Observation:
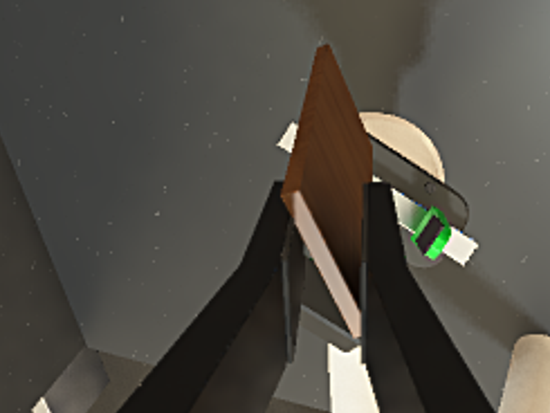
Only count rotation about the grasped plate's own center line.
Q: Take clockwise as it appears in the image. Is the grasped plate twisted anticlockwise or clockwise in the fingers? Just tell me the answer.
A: anticlockwise

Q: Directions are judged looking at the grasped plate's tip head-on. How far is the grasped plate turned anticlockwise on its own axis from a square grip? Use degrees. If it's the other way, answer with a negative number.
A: -22

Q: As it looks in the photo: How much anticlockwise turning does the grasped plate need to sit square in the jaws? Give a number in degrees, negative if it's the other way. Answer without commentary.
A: -22

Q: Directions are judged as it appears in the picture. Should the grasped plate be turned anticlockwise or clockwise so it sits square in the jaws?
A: clockwise
